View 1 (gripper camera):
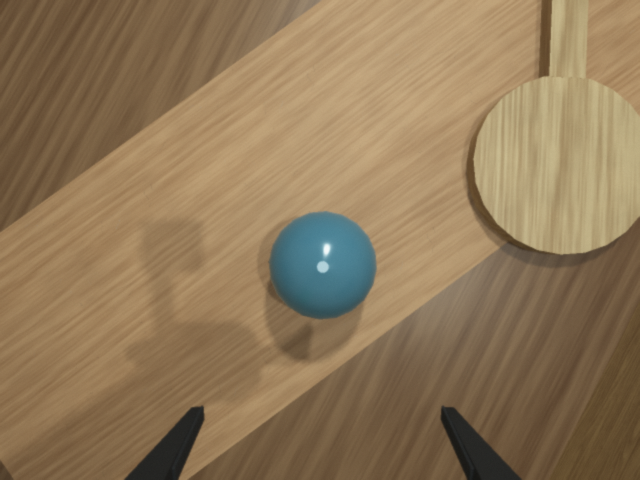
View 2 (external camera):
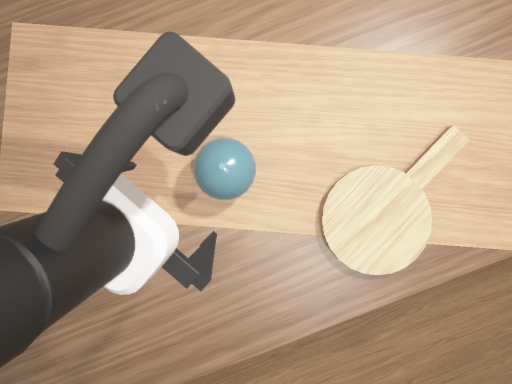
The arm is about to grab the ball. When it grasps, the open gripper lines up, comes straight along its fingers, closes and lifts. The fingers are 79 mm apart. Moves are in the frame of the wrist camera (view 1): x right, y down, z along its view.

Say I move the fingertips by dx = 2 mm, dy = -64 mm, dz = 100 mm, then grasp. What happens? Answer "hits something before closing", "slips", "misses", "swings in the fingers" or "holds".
slips
